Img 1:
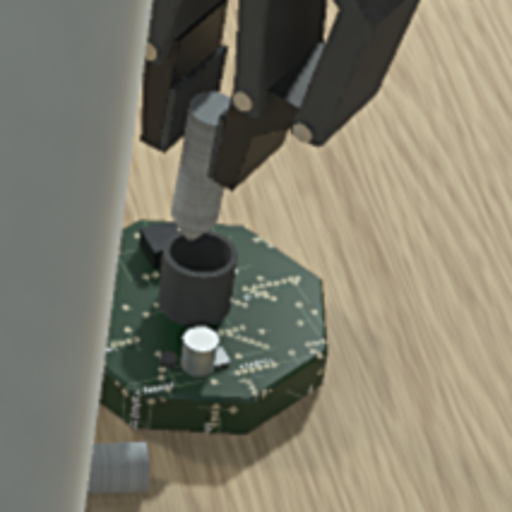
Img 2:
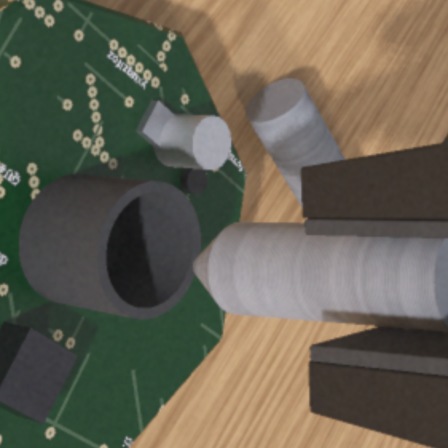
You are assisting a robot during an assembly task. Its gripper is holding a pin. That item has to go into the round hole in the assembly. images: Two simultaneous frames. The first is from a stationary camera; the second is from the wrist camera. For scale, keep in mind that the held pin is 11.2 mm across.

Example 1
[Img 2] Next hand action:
Tilt the pin's rear end 4° toward the bottom of the picture, pivoting on its tip. Move the pin 3.0 mm nearer to the camera. Then slide it straight in.
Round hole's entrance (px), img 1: (200, 252)
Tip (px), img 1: (190, 235)
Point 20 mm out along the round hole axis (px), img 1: (208, 185)
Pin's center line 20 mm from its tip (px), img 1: (202, 171)
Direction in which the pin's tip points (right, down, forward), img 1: [-0.10, 0.71, 0.70]
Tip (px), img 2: (200, 266)
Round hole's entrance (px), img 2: (151, 250)
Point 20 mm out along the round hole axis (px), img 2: (268, 267)
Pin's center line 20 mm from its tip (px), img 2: (325, 272)
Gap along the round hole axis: 6.1 mm
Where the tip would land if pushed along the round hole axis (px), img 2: (167, 260)
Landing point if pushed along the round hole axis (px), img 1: (188, 255)
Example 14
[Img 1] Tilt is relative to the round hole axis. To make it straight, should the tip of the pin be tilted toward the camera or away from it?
The tip should be tilted 3° toward the camera.
